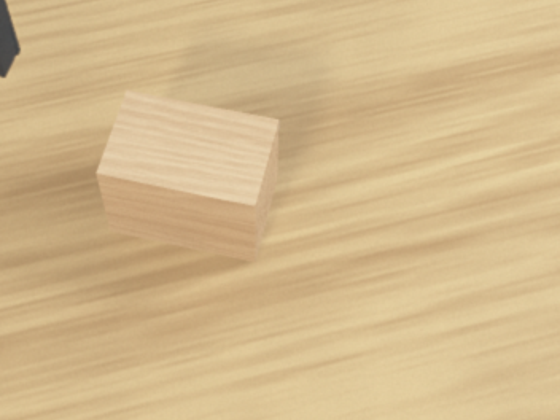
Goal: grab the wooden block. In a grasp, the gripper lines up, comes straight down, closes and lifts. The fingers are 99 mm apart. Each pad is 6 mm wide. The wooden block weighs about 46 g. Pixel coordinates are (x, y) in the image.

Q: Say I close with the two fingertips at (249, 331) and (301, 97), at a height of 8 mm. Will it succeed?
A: No.
